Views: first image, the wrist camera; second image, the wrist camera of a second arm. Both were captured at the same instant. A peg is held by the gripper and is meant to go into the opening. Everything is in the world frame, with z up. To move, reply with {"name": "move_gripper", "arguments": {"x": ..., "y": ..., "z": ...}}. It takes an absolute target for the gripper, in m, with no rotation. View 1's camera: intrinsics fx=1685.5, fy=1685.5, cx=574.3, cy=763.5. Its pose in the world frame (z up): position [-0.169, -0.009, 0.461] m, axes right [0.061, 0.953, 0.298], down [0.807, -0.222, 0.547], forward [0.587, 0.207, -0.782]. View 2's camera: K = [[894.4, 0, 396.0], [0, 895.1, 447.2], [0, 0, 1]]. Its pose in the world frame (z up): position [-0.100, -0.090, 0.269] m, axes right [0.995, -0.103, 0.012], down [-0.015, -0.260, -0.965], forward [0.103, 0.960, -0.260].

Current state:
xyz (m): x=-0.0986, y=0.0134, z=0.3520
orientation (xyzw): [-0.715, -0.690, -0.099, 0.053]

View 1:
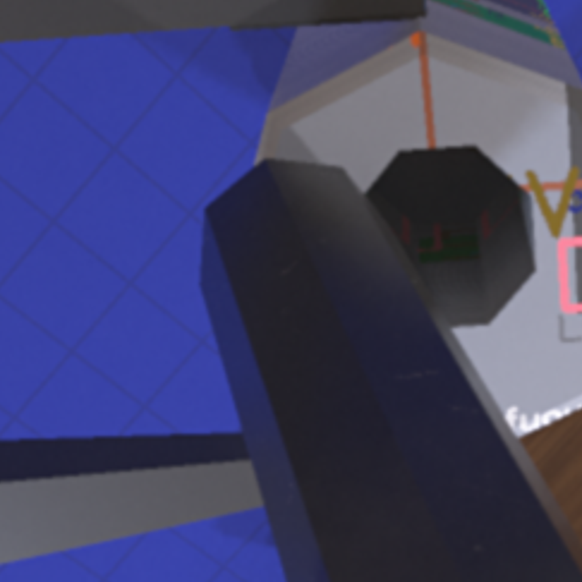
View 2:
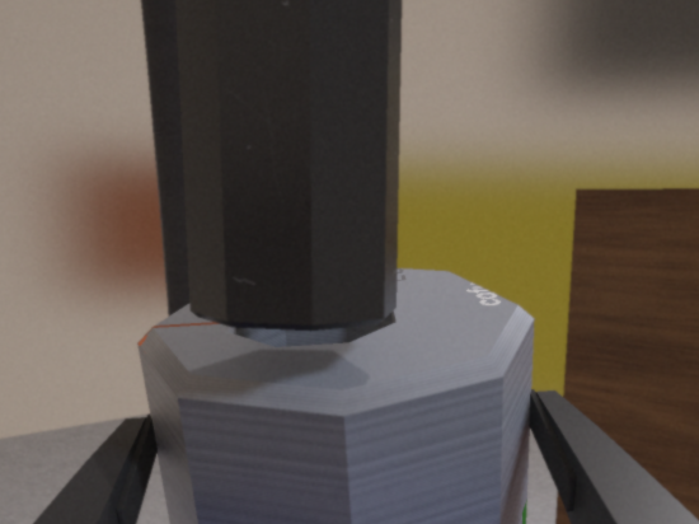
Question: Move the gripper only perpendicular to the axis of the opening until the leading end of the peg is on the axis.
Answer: {"name": "move_gripper", "arguments": {"x": -0.0969, "y": 0.0314, "z": 0.3560}}
